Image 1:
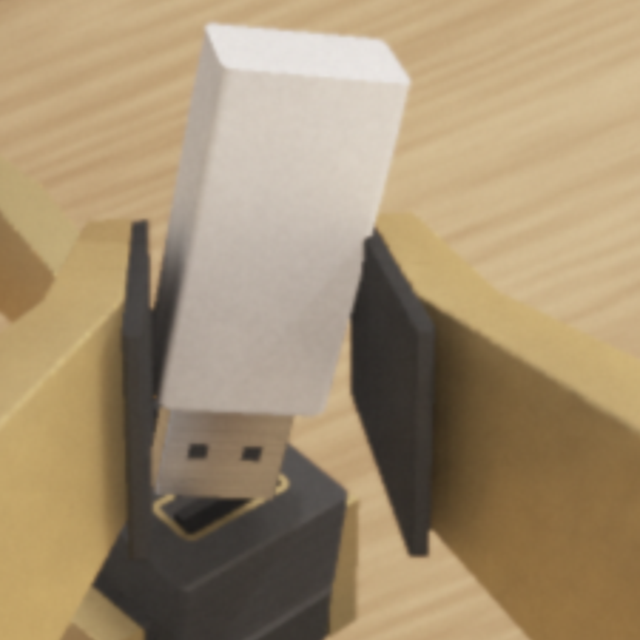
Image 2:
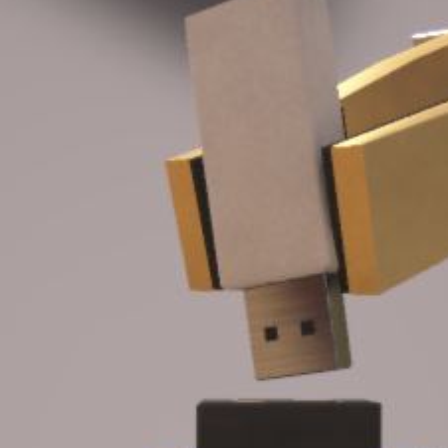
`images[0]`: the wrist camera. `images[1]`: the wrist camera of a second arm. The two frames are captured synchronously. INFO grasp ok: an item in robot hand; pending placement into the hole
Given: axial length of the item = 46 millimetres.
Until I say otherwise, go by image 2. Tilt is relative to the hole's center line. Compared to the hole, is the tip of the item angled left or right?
Right.

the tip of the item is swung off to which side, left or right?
right

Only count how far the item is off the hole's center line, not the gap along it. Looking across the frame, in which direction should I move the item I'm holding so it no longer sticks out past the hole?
To the left.

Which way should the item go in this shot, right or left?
It should go left.

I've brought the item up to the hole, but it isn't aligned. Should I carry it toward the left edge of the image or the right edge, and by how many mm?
The left edge, 2 mm

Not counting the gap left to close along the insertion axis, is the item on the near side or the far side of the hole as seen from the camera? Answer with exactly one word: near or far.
far
